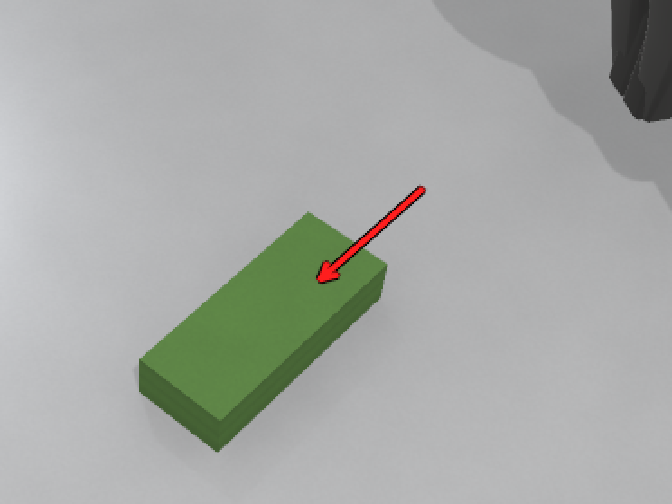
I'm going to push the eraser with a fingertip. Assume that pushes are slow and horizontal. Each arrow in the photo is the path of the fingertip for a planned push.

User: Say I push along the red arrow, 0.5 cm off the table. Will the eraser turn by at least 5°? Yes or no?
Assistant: No
